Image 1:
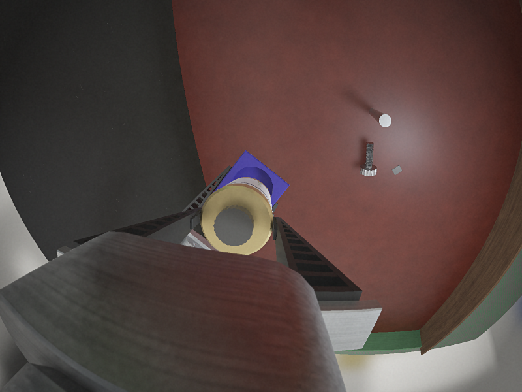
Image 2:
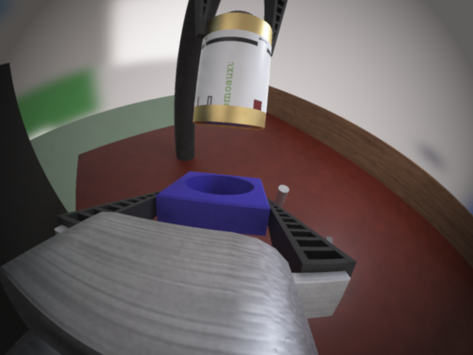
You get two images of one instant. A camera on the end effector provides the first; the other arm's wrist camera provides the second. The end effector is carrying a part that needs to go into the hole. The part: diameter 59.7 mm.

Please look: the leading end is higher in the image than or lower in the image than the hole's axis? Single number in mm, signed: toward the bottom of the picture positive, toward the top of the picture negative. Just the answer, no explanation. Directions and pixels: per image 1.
9.0
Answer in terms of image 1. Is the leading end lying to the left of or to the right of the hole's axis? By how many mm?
left, 1.5 mm
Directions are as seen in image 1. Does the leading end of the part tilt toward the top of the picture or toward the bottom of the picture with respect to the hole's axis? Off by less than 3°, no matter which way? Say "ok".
ok
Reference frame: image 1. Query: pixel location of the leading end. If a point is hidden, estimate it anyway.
(246, 201)
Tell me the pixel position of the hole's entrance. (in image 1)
(251, 188)
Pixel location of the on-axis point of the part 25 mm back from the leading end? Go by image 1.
(244, 205)
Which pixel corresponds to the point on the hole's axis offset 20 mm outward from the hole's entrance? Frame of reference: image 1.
(250, 190)
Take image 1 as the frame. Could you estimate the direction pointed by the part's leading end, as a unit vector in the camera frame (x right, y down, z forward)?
[0.03, -0.16, 0.99]
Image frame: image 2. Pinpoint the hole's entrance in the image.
(219, 183)
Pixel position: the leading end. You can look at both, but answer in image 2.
(228, 126)
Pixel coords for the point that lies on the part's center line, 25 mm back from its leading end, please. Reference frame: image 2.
(231, 97)
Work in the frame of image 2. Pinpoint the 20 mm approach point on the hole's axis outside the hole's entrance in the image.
(221, 161)
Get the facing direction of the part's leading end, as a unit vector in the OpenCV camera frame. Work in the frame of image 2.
[-0.09, 0.97, 0.23]
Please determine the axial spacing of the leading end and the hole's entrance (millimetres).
51.5 mm
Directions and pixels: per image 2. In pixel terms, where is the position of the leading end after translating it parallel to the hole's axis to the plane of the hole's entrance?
(223, 186)
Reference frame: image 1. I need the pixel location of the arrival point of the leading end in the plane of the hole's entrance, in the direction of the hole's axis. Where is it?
(250, 194)
